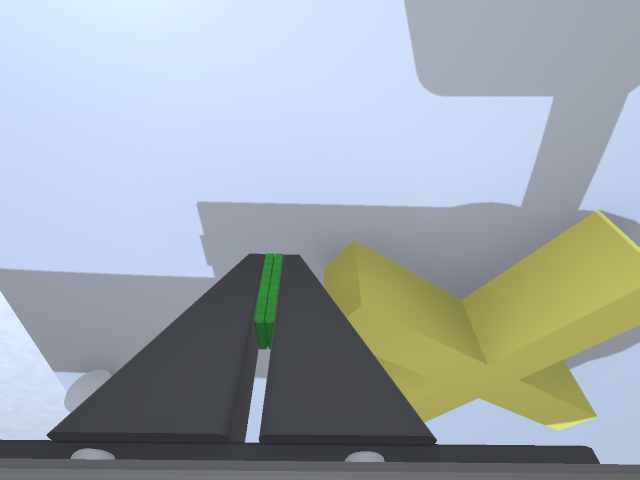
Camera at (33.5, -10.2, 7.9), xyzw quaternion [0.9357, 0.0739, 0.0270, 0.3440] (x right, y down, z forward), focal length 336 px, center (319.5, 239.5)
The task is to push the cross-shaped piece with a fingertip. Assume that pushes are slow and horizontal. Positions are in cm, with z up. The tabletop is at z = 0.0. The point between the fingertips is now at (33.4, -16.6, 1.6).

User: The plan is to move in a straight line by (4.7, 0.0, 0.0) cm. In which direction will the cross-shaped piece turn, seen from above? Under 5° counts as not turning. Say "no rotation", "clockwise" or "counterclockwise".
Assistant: clockwise

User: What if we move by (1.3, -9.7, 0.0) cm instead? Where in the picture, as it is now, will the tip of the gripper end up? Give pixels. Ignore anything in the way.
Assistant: (288, 421)

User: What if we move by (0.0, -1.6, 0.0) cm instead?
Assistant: (271, 306)

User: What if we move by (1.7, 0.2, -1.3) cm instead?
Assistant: (339, 236)

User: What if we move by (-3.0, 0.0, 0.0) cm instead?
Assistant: (159, 254)
